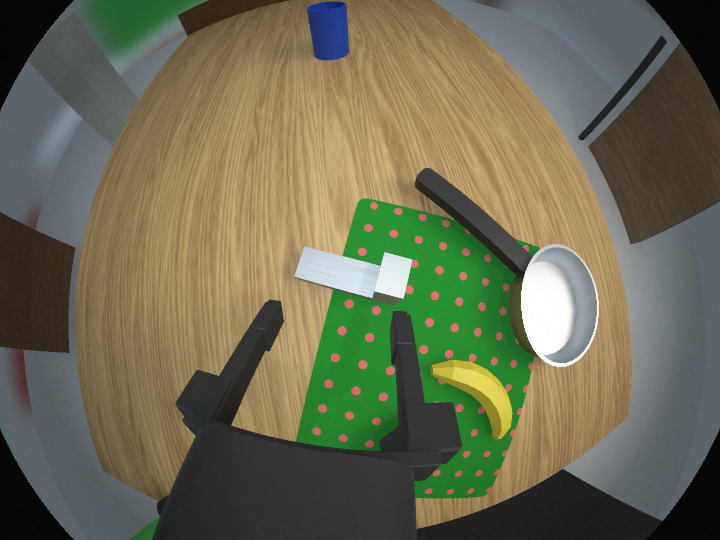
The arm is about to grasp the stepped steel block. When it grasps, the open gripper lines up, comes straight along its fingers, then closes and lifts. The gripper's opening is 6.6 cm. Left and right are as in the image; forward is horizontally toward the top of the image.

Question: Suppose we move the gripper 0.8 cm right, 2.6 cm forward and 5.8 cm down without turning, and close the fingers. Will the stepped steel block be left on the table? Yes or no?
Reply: Yes

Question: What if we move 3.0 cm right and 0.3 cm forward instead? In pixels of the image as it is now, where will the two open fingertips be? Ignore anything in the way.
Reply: [330, 307] and [439, 315]

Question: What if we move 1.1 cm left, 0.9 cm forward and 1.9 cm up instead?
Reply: [254, 293] and [373, 304]

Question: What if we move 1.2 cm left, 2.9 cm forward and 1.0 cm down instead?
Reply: [273, 270] and [369, 277]

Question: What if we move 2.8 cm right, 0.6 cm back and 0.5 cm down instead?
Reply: [328, 323] and [434, 330]

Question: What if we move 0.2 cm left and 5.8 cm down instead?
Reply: [302, 316] and [380, 323]

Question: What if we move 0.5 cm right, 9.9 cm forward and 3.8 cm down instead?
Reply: [312, 199] and [388, 203]

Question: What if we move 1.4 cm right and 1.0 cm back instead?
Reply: [303, 328] and [413, 337]

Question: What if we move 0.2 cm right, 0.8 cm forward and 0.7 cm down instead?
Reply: [290, 299] and [393, 308]
